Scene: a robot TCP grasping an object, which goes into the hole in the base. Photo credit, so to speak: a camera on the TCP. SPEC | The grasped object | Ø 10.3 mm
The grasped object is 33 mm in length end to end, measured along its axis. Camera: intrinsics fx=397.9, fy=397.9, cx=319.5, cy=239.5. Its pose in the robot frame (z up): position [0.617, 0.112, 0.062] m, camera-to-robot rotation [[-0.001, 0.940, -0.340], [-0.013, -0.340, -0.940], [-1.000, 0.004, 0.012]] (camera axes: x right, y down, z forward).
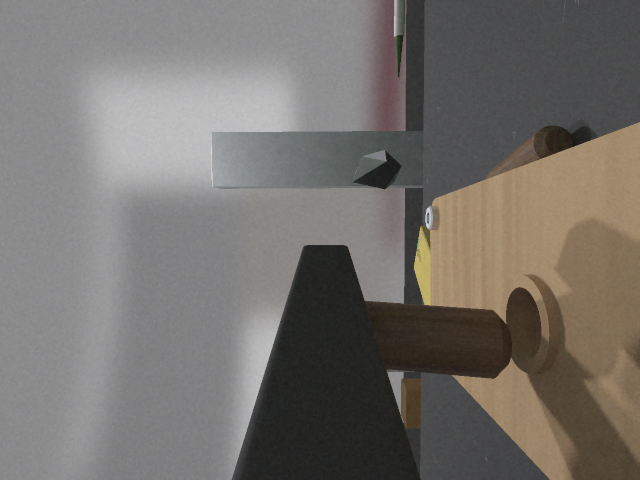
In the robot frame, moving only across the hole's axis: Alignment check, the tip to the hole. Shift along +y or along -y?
+y
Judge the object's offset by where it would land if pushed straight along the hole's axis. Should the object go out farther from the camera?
No
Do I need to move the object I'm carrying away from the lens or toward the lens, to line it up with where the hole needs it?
I need to move it toward the lens.
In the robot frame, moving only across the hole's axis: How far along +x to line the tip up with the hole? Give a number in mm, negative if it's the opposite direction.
-2.9
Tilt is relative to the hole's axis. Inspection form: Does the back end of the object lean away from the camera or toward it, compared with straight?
The back end leans 4.8° away from the camera.
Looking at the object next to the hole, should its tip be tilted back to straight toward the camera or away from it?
Its tip should be tilted back away from the camera.
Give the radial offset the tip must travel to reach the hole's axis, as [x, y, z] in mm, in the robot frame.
[-2.9, 2.6, 0.0]
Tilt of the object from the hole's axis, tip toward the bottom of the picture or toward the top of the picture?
Down
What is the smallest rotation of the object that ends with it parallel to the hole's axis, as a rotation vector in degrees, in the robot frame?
[-4, 5, 0]
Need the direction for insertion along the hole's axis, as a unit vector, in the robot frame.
[0.00, 0.00, -1.00]
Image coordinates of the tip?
(504, 344)
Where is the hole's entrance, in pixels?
(522, 322)
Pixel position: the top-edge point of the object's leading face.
(503, 322)
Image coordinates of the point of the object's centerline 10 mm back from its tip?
(437, 339)
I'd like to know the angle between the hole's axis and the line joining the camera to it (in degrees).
64.3
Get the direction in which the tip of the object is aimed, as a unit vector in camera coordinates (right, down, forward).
[0.99, 0.05, -0.11]
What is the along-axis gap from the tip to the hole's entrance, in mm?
2.0
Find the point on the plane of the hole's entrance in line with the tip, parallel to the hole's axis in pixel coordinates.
(517, 344)
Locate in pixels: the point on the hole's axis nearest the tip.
(508, 322)
